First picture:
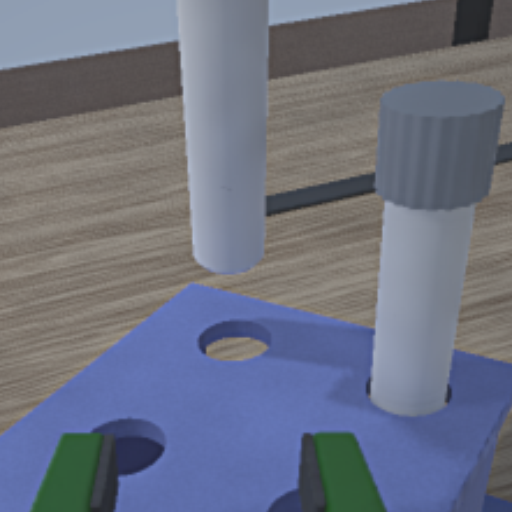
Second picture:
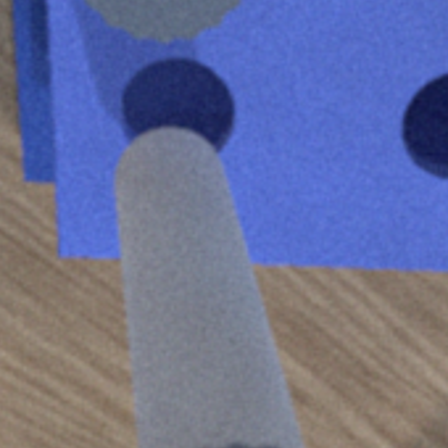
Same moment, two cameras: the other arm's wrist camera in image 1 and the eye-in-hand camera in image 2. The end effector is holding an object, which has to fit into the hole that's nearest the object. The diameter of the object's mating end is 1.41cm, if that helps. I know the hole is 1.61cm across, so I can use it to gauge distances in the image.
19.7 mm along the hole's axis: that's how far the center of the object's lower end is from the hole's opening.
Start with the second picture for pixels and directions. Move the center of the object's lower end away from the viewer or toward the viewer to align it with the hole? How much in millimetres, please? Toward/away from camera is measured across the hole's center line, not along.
0.2 mm toward
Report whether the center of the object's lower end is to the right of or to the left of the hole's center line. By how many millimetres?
0.3 mm left
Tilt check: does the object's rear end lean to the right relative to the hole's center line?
yes
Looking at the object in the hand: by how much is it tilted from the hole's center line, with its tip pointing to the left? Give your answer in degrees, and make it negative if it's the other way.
6
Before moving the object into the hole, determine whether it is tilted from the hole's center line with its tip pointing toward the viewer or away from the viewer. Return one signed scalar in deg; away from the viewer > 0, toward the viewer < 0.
7
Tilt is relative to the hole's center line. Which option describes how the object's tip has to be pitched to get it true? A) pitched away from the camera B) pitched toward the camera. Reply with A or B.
B
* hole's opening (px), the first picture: (234, 339)
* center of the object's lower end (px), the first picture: (228, 255)
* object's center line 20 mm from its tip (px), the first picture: (226, 160)
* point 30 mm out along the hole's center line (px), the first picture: (225, 205)
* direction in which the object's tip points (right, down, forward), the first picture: [0.03, 0.66, 0.75]
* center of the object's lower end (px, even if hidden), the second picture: (169, 179)
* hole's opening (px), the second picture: (177, 114)
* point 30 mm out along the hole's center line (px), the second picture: (168, 217)
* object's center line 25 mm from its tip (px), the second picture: (183, 256)
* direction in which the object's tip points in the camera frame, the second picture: [-0.12, -0.53, 0.84]
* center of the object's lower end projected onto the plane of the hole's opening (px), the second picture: (175, 115)
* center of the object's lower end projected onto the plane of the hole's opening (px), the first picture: (234, 338)
